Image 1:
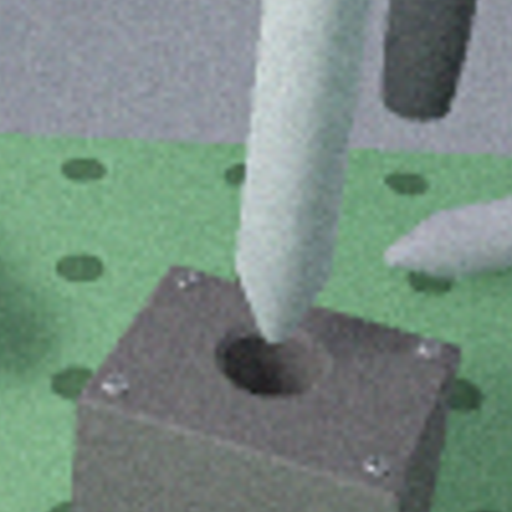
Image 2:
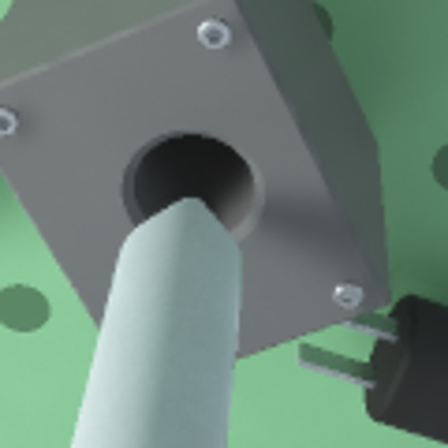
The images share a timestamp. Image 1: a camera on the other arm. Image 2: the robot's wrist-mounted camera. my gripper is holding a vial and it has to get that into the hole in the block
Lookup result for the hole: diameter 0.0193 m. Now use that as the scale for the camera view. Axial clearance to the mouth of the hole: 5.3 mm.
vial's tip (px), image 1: x=275, y=335
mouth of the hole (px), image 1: x=272, y=358
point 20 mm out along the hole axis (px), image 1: x=283, y=274
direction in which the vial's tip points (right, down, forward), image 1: [-0.09, 0.84, 0.54]
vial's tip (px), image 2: x=191, y=209
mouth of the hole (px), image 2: x=193, y=193
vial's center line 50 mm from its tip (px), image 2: x=154, y=423
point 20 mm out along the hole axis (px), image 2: x=181, y=263
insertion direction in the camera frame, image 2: [0.00, -0.43, 0.90]
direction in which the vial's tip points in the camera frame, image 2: [0.00, -0.44, 0.90]
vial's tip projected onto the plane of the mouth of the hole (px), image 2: x=194, y=192
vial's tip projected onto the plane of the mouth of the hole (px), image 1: x=272, y=357

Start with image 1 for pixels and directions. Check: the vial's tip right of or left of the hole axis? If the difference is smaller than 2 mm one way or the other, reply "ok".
ok

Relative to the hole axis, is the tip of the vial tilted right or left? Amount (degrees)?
left, 0.1 degrees
